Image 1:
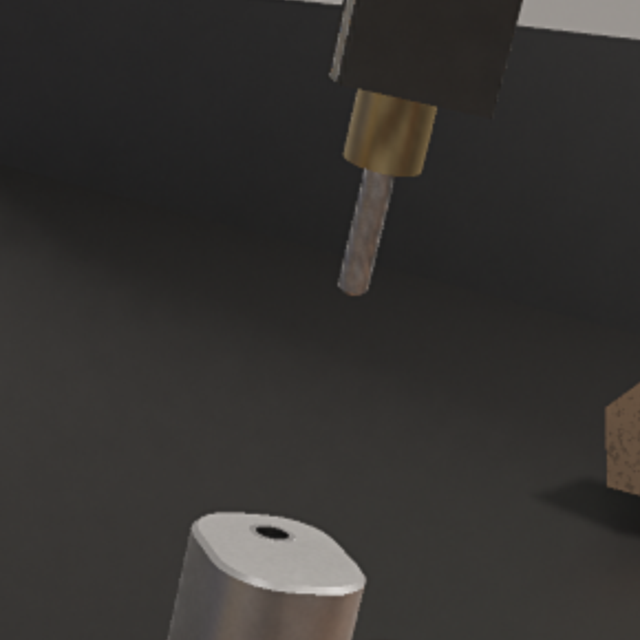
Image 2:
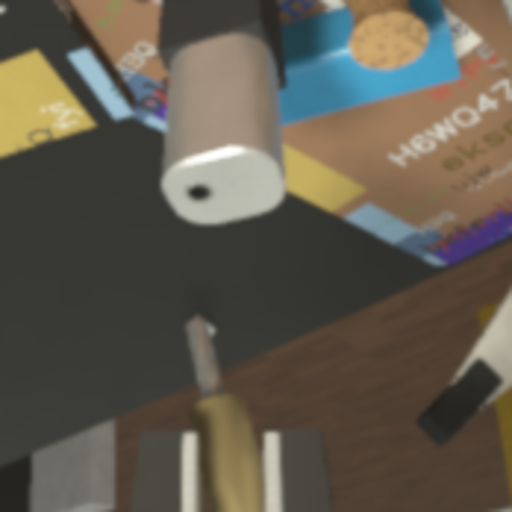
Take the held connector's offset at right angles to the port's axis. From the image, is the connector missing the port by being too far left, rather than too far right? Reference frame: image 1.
No

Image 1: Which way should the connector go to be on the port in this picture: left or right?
left

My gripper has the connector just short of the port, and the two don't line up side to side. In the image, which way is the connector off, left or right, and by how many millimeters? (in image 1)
Right, 3.2 mm

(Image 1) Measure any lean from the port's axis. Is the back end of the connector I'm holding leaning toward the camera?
Yes.
